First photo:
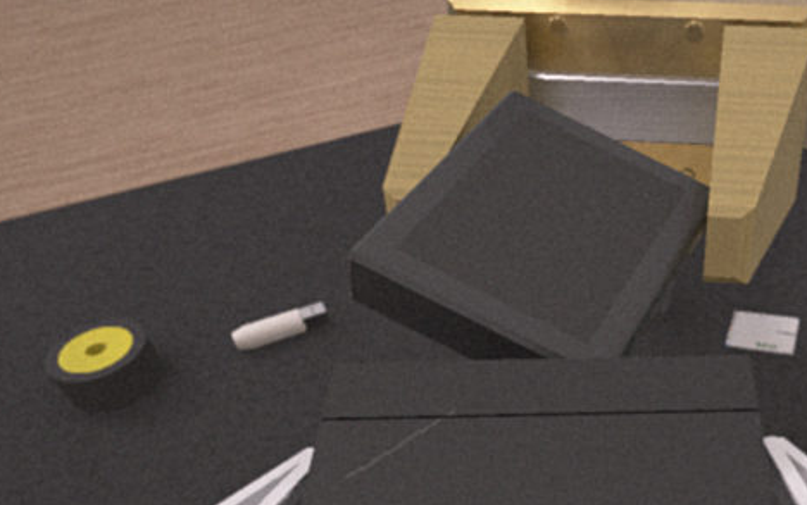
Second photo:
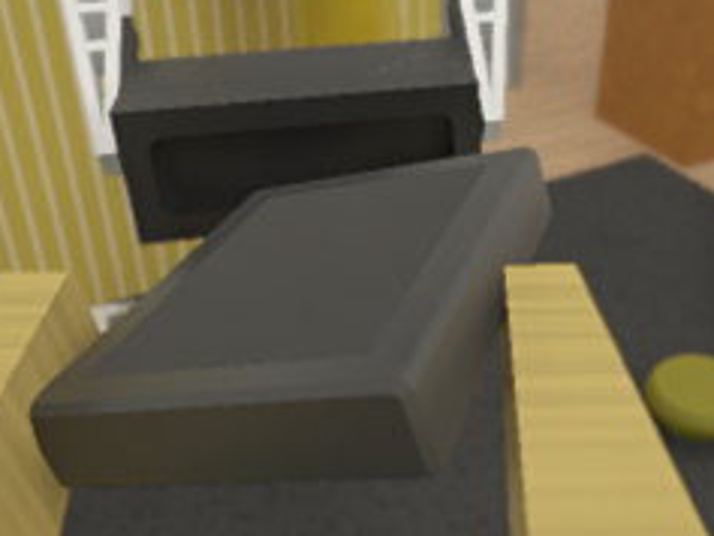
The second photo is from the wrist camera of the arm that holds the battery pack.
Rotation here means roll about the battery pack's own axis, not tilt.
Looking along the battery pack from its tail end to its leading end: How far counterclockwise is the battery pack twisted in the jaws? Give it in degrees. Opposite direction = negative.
+16
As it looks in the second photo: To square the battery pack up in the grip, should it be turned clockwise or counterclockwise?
Clockwise
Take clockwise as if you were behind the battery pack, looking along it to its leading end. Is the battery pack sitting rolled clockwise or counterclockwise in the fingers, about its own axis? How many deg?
Counterclockwise, 16°
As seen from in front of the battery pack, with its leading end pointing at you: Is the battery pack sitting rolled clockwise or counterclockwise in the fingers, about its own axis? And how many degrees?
Clockwise, 16°
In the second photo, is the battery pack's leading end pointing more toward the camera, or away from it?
Away
